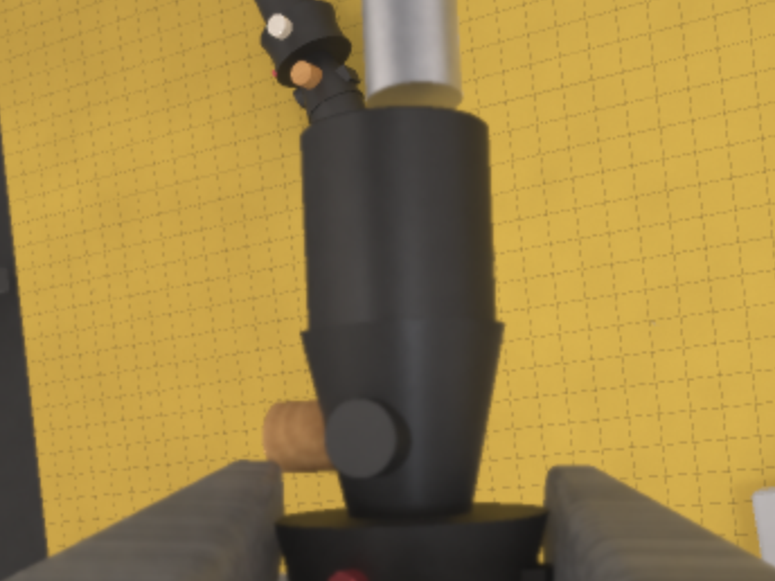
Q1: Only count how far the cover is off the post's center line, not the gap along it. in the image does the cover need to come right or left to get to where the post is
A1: right

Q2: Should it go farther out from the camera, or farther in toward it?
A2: Farther out from the camera, 3 mm.

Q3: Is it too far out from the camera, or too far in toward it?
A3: Too far in toward the camera, 3 mm.

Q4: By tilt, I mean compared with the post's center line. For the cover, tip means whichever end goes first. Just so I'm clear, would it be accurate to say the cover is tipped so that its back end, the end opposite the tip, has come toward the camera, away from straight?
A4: No
